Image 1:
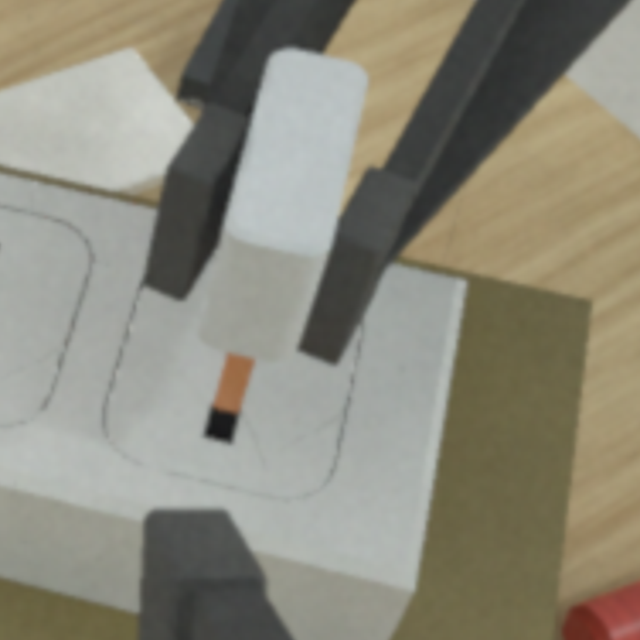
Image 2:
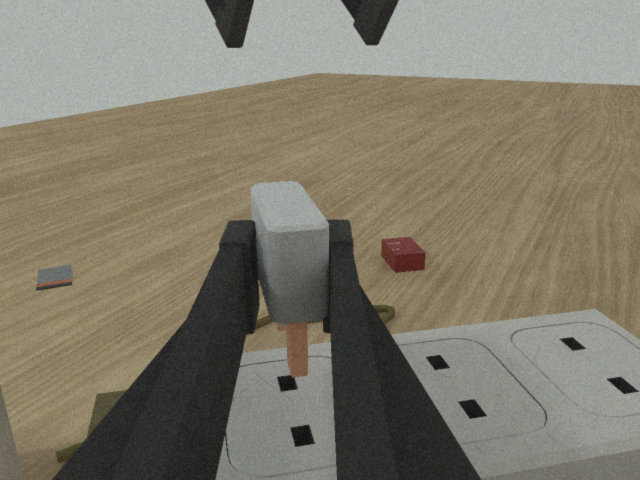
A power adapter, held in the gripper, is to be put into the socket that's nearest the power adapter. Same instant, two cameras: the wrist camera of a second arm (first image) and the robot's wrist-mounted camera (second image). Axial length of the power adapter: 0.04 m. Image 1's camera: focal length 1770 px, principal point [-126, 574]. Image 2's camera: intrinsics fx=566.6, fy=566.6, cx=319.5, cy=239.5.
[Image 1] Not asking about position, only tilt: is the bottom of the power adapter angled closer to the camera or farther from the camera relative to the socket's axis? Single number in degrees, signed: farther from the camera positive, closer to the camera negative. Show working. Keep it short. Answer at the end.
If it were straight, the power adapter would be seen about 41° from end-on
It's seen about 41° from end-on
Its top leans 41 - 41 = 0°
Answer: 0

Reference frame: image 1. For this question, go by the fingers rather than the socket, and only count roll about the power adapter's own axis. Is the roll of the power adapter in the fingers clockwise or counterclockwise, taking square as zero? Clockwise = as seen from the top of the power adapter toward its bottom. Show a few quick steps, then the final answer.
Across its bottom, its midline runs from [230, 336] to [256, 342]
Square in the fingers, that would run from [231, 334] to [255, 344]
So it's rolled about 12° counterclockwise
Answer: counterclockwise

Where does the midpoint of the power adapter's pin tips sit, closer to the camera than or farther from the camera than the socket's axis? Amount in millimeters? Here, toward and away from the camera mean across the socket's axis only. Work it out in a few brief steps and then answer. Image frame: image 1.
Image 1: bottom at [243, 339], socket at [235, 369]
Image 2: bottom at [289, 346], socket at [294, 407]
Let g be the gap along the axis, d the offset away from image 1's camera, and s the offset to the right in image 1
s ≈ -0.1 mm
In image 1 it looks 4.6 mm out along the axis: 0.64 g + 0.77 d = 4.6
In image 2 it looks 15.2 mm out along the axis: 0.79 g - 0.61 d - 0.08 s = 15.2
Solving: g = 14.5 mm, d = -6.1 mm
Answer: 6.1 mm closer

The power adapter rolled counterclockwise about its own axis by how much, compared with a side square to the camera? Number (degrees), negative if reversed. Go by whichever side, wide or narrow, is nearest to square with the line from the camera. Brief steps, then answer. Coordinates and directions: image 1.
Across its bottom, its midline runs from [230, 336] to [256, 342]
Square to the camera, that would run from [230, 336] to [256, 343]
So it's rolled about 2° counterclockwise
Answer: 2

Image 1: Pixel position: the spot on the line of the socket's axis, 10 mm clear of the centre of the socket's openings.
[247, 329]

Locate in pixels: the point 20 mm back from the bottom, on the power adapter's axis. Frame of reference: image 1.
[270, 248]

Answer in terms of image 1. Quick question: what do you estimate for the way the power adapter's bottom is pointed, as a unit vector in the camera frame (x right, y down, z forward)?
[-0.01, 0.53, 0.85]

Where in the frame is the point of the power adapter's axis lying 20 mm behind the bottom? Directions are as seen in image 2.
[288, 277]

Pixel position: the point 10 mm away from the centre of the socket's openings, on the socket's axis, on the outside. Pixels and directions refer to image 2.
[293, 375]

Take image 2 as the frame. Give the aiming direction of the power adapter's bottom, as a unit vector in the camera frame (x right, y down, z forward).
[0.01, 0.93, 0.36]

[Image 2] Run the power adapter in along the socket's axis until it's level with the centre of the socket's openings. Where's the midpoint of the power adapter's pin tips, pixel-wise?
[291, 393]

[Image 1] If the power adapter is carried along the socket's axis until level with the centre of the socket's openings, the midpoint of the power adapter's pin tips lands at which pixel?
[226, 399]
